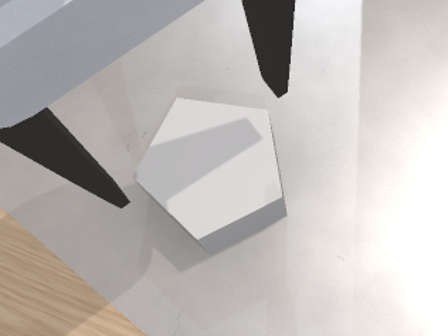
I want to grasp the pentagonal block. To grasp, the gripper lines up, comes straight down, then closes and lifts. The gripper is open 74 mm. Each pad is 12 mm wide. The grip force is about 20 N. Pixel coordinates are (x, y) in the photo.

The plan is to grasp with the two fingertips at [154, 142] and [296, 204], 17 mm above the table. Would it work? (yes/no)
yes
